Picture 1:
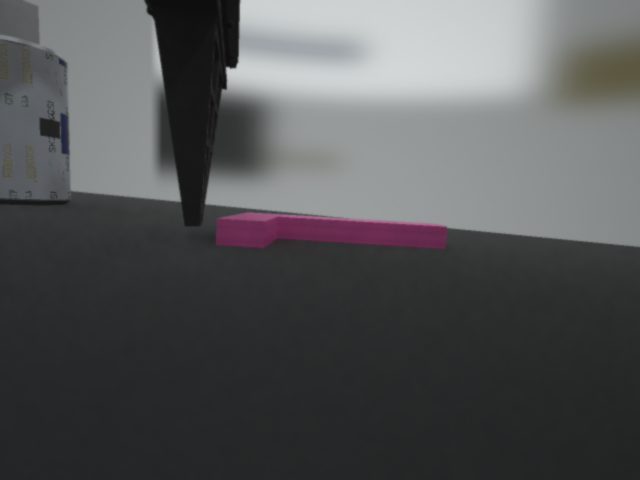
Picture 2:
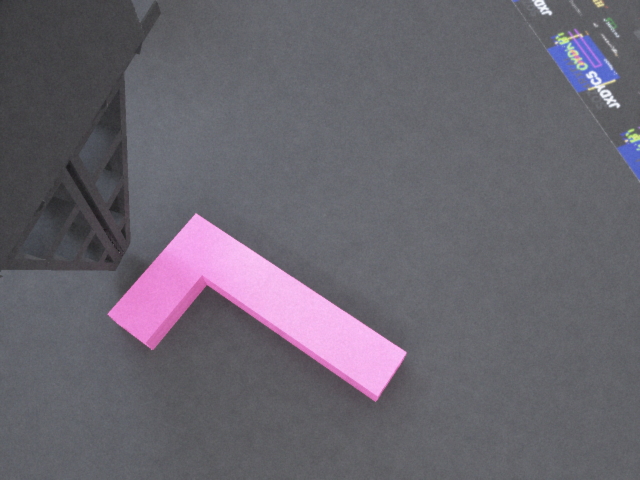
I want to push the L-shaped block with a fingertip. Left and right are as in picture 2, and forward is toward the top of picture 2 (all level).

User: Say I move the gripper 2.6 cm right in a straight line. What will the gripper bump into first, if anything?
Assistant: The L-shaped block
